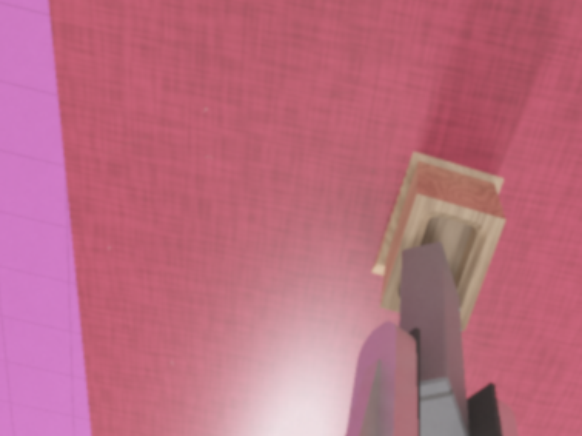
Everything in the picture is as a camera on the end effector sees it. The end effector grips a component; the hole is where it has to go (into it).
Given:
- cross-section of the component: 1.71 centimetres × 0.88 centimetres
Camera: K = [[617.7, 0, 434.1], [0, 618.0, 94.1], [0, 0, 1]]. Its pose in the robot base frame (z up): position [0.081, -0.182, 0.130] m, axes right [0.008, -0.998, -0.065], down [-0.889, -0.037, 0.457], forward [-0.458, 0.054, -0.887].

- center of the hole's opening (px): [441, 264]
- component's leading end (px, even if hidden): [431, 274]
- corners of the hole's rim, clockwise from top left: [430, 217], [480, 232], [452, 309], [404, 295]
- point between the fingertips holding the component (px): [437, 369]
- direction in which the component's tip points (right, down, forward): [-0.02, -0.43, 0.90]
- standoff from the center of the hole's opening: 2.1 mm
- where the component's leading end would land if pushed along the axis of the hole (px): [431, 269]

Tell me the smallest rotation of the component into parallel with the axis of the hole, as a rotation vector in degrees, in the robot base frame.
[0, 13, 1]

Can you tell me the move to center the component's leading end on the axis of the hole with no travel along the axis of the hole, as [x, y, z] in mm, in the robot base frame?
[1.3, -2.3, -0.5]

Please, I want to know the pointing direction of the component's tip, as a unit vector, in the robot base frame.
[-0.03, 0.08, -1.00]

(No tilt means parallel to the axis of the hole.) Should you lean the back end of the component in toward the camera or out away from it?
toward

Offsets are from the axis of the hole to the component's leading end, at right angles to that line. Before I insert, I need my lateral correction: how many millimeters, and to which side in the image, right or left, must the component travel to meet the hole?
2.4 mm, right

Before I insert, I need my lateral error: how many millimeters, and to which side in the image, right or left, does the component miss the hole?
2.4 mm, left

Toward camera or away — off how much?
1.2 mm away from the camera.

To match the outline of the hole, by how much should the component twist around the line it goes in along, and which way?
Clockwise, 32°.

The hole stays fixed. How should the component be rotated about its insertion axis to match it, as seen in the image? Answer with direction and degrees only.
clockwise 32 degrees

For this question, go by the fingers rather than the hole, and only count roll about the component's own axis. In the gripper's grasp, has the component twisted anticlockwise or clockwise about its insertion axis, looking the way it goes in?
Clockwise
